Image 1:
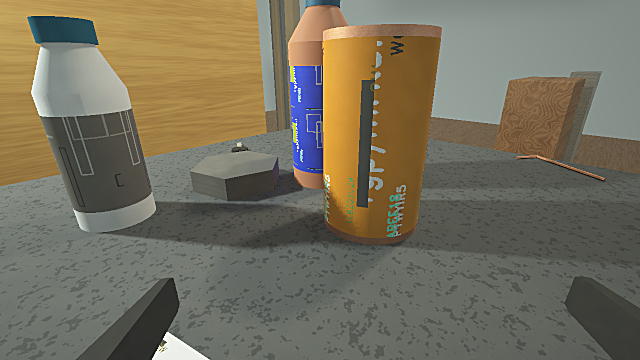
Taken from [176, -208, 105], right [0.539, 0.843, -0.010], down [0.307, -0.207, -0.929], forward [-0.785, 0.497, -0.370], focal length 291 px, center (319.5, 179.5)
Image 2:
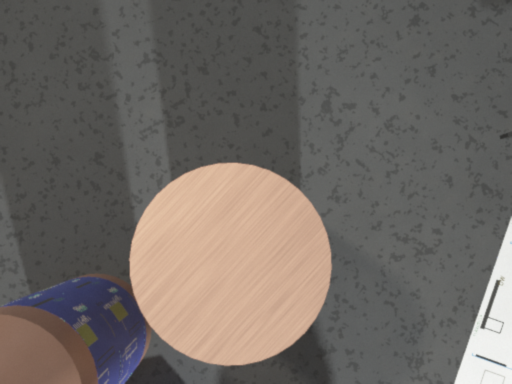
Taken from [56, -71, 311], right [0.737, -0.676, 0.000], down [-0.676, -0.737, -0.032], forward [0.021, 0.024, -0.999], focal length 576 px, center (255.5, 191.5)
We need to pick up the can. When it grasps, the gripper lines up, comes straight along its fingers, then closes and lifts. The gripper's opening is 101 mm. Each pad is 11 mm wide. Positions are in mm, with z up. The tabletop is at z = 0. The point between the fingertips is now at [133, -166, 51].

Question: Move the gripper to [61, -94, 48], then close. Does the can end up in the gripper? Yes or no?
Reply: No

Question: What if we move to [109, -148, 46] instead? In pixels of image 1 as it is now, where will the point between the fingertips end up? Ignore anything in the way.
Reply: [362, 240]

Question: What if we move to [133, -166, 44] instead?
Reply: [370, 309]
